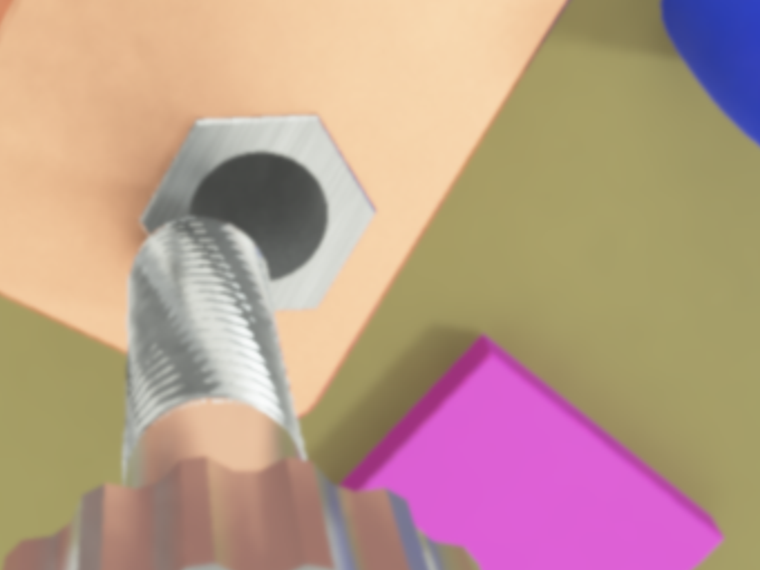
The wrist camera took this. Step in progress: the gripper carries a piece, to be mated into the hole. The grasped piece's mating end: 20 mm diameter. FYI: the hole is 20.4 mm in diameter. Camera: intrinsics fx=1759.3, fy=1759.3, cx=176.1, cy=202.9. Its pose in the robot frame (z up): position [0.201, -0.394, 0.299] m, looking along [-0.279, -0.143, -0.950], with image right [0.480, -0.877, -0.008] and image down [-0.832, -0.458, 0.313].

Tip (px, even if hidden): [197, 280]
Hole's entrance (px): [258, 218]
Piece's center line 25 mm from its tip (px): [203, 346]
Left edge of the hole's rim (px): [189, 233]
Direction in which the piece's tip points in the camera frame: [-0.02, -0.29, 0.96]
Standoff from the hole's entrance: 6.9 mm
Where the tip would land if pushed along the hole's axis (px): [194, 262]

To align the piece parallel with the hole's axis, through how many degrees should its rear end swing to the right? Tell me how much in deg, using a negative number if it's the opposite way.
1.5

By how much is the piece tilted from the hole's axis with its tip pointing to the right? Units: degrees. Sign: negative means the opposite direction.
1.5

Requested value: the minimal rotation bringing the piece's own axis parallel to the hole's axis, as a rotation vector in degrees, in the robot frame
[4, -2, 0]

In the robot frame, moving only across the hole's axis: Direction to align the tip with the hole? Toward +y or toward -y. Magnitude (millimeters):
4.9 mm -y

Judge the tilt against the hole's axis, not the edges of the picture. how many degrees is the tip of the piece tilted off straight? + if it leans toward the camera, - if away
-3.6°

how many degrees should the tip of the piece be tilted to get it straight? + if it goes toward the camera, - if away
+3.6°

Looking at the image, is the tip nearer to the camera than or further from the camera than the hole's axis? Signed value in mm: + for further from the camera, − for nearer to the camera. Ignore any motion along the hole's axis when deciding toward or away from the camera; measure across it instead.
4.5

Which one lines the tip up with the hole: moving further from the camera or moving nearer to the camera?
Nearer
